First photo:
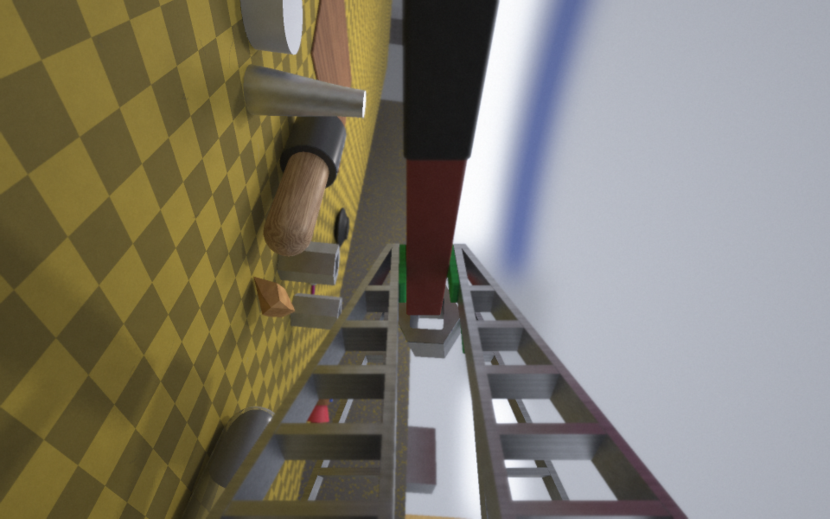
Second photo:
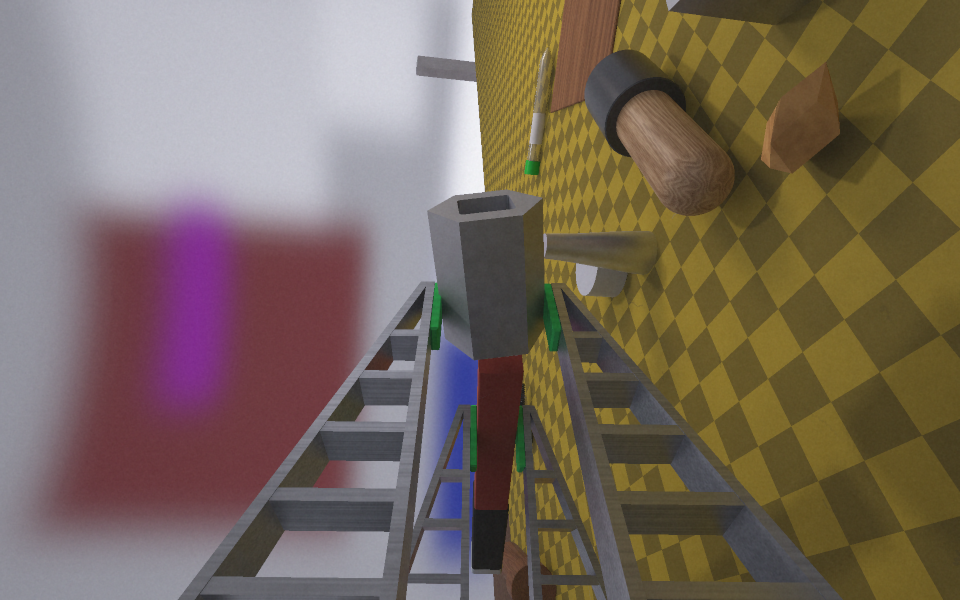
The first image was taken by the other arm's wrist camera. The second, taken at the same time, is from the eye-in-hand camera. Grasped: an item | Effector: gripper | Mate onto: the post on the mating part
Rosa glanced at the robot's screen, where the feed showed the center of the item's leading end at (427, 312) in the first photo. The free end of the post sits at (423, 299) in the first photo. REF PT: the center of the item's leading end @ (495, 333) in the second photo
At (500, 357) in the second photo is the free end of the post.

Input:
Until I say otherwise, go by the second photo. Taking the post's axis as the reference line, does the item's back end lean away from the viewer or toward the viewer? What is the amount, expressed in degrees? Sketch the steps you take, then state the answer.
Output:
If it were straight, the item would be seen about 49° from end-on
It's seen about 59° from end-on
Its back end leans 59 - 49 = 10° away from the viewer, so its leading end points toward the viewer
Answer: away, 10°
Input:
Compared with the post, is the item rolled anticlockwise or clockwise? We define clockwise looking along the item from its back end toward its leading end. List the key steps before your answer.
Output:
Across its leading end, its midline runs from (448, 338) to (542, 327)
Matched to the post, that would run from (448, 336) to (542, 329)
So it's rolled about 5° anticlockwise
Answer: anticlockwise
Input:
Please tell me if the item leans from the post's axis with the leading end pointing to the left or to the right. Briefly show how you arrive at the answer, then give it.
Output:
Leading end at (495, 333)
30 mm back along its center line: (487, 229)
If it were straight, that would be at (500, 237)
The difference has a component of 14.7 px to the left
At about 4.15 px/mm, that's 14.7 / 4.15 = 3.5 mm
Its back end leans asin(3.5 / 30) = 7° that way, so its leading end points to the right
Answer: right
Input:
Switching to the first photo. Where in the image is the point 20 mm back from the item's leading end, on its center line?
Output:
(429, 324)
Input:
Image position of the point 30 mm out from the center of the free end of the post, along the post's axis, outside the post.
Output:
(420, 330)
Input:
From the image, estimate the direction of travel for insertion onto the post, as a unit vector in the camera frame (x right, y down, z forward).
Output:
[0.00, -0.53, -0.85]
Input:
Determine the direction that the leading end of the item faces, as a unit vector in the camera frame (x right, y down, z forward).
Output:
[-0.10, -0.37, -0.92]
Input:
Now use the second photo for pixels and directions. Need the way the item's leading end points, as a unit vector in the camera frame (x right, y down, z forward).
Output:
[0.09, 0.88, 0.46]
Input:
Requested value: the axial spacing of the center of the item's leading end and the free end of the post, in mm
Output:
9.8 mm
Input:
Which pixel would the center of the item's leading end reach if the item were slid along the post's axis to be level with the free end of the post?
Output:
(493, 358)
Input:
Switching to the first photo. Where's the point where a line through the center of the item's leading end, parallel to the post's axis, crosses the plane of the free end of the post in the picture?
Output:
(428, 301)
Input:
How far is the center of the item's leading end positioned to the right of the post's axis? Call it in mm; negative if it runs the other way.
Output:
2.0
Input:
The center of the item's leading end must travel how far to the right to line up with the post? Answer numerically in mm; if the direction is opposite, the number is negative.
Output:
-2.0
